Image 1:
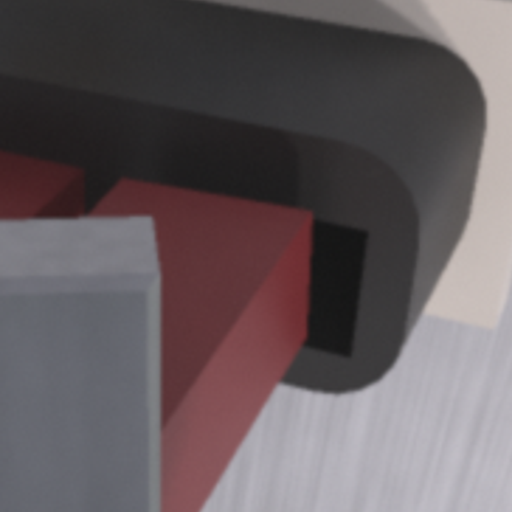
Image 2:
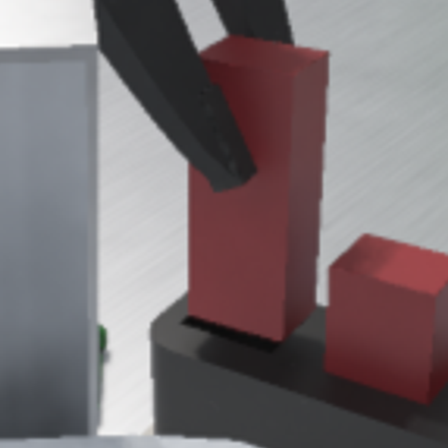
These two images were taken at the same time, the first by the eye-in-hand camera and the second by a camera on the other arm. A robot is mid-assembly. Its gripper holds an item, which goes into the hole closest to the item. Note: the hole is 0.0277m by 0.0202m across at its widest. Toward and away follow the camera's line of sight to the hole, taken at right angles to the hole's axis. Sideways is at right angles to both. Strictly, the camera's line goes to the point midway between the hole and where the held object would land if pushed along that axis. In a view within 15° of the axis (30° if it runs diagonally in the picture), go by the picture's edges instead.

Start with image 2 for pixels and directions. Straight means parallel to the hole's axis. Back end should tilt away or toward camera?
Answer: toward
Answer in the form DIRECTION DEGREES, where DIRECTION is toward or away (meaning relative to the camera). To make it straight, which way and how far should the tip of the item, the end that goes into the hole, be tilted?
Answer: away 2
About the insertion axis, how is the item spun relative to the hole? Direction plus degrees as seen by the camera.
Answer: CCW 3°
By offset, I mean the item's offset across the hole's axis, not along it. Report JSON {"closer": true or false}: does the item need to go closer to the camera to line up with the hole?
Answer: {"closer": false}
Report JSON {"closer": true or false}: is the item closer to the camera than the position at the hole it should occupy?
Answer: {"closer": true}
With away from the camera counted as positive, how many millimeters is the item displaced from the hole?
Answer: -7 mm
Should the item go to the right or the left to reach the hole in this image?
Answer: The left
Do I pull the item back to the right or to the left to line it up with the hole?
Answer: left
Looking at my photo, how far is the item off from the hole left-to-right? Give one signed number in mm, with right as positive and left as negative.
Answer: +2 mm
